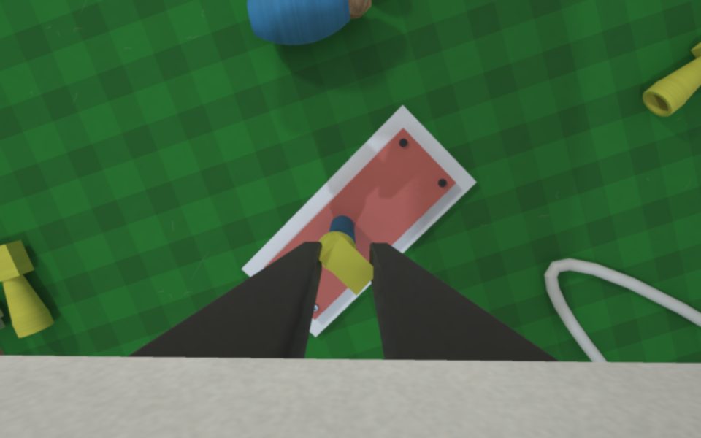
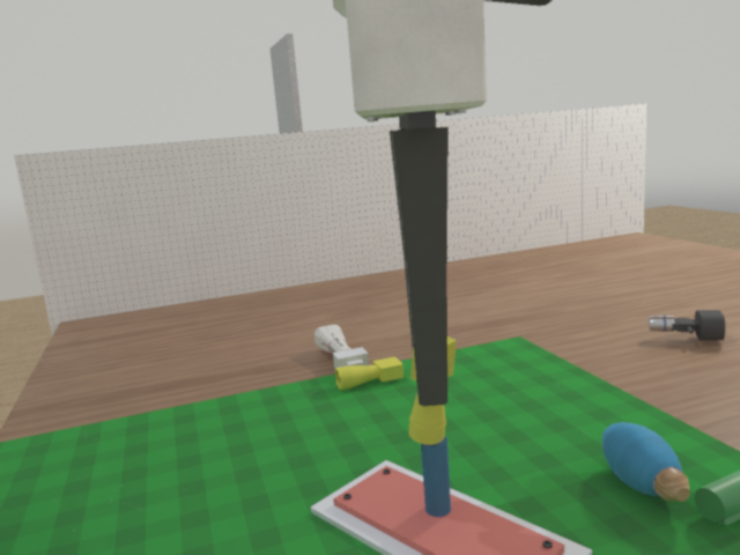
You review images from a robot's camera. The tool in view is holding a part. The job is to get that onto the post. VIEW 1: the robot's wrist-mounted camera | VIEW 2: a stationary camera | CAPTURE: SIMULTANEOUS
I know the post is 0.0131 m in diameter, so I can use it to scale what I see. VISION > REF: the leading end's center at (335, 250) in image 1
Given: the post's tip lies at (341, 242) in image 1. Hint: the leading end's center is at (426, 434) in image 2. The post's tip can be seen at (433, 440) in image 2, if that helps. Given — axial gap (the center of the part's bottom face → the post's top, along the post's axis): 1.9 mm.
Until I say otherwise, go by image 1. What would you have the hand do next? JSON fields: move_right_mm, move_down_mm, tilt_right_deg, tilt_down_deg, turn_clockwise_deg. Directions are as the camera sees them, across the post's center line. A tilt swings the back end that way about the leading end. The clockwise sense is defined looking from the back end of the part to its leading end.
{"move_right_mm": 2.7, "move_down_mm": -3.2, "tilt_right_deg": -7, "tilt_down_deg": 7, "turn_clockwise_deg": 0}
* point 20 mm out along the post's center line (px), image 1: (340, 252)
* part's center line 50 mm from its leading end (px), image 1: (349, 266)
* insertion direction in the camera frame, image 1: [-0.01, -0.16, 0.99]
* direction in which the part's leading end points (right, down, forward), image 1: [-0.13, -0.04, 0.99]
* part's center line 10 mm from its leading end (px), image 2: (428, 416)
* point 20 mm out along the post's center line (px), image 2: (431, 402)
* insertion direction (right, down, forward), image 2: [0.08, 0.97, 0.23]
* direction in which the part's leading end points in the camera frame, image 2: [-0.05, 0.93, 0.35]
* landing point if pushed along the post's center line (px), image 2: (426, 437)
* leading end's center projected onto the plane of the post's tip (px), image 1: (335, 249)
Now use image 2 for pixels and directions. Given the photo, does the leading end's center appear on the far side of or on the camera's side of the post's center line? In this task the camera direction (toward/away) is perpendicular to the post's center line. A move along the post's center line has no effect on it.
far side
